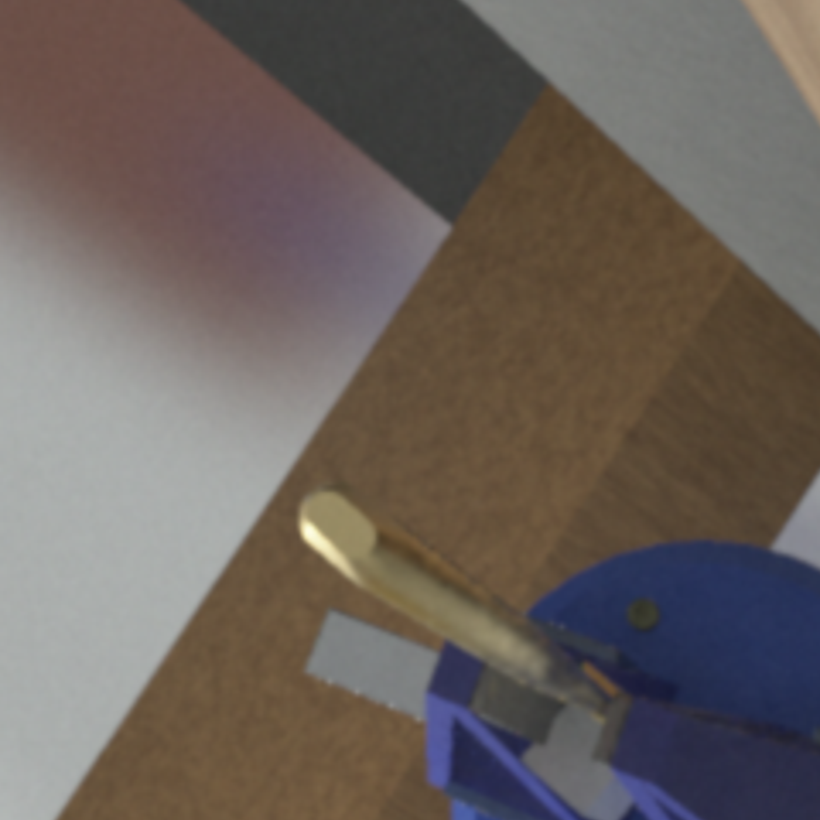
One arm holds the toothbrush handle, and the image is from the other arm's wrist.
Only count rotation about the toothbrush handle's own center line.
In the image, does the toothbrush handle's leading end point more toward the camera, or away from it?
toward

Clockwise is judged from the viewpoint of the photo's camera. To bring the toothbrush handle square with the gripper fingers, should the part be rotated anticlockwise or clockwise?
anticlockwise
